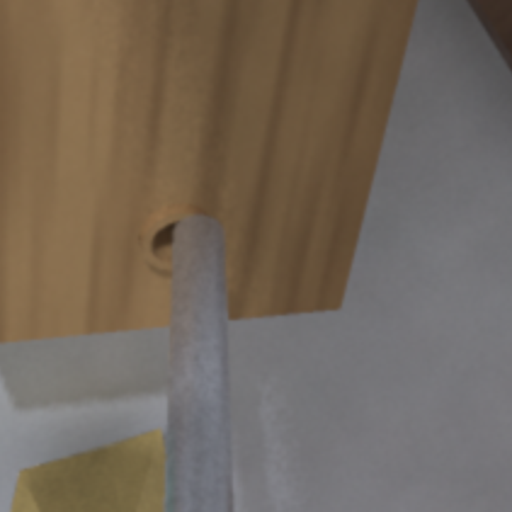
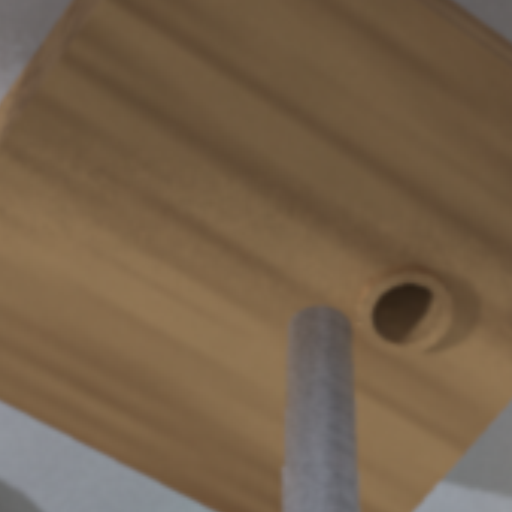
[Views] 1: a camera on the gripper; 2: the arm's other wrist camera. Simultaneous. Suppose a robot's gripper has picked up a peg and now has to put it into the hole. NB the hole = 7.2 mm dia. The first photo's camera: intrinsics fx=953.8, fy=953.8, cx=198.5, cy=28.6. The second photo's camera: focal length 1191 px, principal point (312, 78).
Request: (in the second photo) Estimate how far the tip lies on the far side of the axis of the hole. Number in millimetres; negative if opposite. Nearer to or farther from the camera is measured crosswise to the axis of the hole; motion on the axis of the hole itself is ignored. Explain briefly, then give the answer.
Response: The second photo: tip at (319, 324), hole at (406, 314)
The first photo: tip at (198, 230), hole at (178, 242)
Let g be the gap along the axis, d the offset away from the second photo's camera, and s the offset to the right in the second photo
s ≈ -8.2 mm
In the second photo it looks -1.7 mm out along the axis: 0.55 g + 0.84 d + 0.05 s = -1.7
In the first photo it looks 2.6 mm across the axis (right is positive): -0.83 d + 0.57 s = 2.6
Solving: g = 11.0 mm, d = -8.8 mm
Answer: -8.8
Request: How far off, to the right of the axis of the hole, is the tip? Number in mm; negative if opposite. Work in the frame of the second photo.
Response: -8.2
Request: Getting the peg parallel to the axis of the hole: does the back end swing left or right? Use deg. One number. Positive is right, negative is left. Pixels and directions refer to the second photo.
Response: 9
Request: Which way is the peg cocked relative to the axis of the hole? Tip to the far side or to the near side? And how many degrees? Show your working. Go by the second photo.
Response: Tip at (319, 324)
10 mm back along its center line: (320, 407)
If it were straight, that would be at (334, 389)
The difference has a component of 15.5 px to the far side
At about 10.13 px/mm, that's 15.5 / 10.13 = 1.5 mm
Its back end leans asin(1.5 / 10) = 9° that way, so its tip points to the near side
Answer: near side, 9 degrees
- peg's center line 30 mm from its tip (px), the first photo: (198, 473)
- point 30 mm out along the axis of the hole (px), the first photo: (238, 444)
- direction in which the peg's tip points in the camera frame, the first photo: [0.00, -0.51, 0.86]
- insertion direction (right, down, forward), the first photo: [-0.22, -0.50, 0.84]
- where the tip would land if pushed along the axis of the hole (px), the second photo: (306, 265)
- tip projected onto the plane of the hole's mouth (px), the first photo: (179, 169)
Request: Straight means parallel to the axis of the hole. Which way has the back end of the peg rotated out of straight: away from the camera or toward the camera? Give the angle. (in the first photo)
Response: Toward the camera, 3°
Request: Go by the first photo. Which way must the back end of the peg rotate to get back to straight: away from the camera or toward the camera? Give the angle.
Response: Away from the camera, 3°
